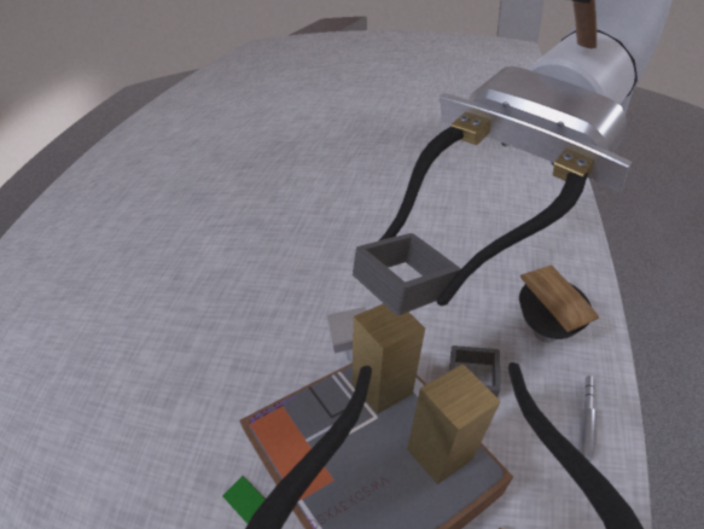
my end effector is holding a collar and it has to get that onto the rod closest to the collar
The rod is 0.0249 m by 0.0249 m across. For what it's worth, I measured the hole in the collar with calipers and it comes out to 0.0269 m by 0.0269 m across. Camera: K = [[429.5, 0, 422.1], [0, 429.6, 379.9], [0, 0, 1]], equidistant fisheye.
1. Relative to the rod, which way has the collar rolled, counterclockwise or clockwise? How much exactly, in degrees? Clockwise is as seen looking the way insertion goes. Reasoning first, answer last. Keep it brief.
Across its leading end, its midline runs from [379, 265] to [427, 305]
Matched to the rod, that would run from [381, 265] to [425, 305]
So it's rolled about 3° counterclockwise
Answer: counterclockwise, 3°

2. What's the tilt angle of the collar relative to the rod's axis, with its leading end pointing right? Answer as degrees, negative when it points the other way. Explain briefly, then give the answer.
Leading end at [402, 284]
10 mm back along its center line: [406, 266]
If it were straight, that would be at [404, 266]
The difference has a component of 1.9 px right
At about 2.3 px/mm, that's 1.9 / 2.3 = 0.8 mm
Its rear end leans asin(0.8 / 10) = 5° that way, so its leading end points left
Answer: -5

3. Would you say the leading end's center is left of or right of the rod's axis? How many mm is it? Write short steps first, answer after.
Leading end at [402, 284], rod at [389, 321]
Gap along the axis ≈ 20.8 mm
Pushed straight on, it lands at [398, 317]
Its miss has a component of 8.1 px right
Scale that way ≈ 2.08 px/mm
Offset = 8.1 / 2.08 = 3.9 mm
Answer: right, 3.9 mm

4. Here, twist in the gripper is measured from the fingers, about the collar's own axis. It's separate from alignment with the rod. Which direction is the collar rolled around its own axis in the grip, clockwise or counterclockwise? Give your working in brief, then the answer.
Across its leading end, its midline runs from [379, 265] to [427, 305]
Square in the fingers, that would run from [373, 267] to [432, 302]
So it's rolled about 13° clockwise
Answer: clockwise

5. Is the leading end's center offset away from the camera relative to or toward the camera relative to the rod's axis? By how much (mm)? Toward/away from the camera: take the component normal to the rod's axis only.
away, 3.7 mm

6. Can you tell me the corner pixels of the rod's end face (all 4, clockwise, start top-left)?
[353, 316], [394, 298], [425, 328], [383, 348]

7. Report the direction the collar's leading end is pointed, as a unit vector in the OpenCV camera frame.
[-0.22, 0.66, 0.72]

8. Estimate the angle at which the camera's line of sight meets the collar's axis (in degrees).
55°

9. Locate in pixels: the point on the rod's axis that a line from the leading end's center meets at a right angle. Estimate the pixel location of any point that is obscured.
[393, 288]
